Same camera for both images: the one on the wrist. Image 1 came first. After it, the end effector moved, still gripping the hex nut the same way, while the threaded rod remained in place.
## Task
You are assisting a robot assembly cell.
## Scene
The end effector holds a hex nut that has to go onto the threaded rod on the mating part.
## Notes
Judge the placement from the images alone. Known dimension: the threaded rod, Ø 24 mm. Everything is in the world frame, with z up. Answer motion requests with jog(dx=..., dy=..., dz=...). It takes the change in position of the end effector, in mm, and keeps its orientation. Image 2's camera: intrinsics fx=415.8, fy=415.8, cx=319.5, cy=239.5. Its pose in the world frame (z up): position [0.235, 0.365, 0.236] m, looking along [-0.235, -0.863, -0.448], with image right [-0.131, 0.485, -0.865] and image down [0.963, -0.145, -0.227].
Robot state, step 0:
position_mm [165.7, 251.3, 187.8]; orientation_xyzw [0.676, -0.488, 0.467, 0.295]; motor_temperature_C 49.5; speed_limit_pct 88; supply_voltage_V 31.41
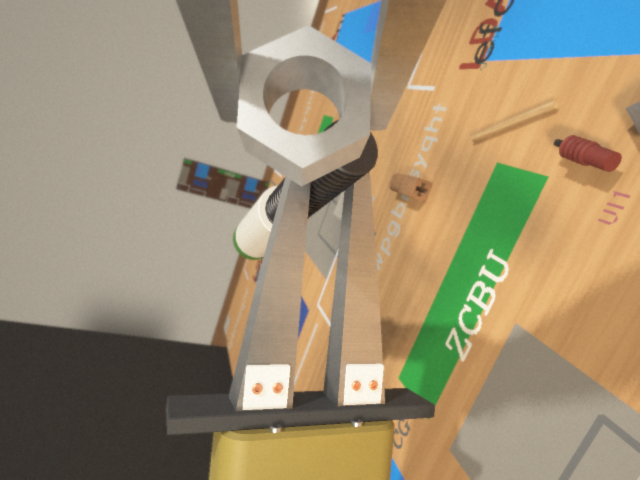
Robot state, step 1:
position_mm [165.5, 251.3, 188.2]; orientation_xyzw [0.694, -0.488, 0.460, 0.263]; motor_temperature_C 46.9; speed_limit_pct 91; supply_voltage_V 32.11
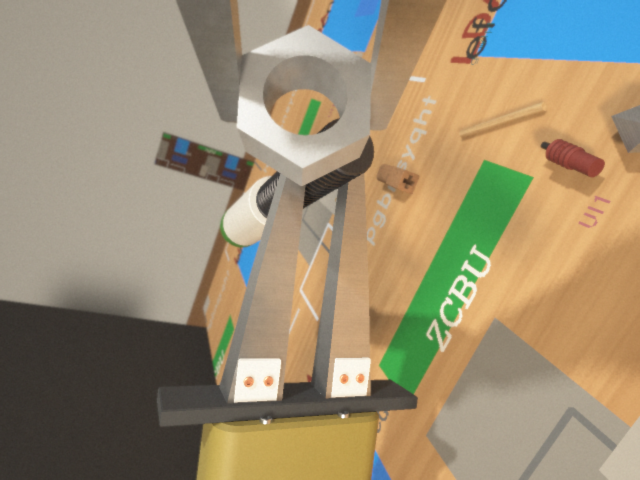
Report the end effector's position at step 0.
[165.7, 251.3, 187.8]
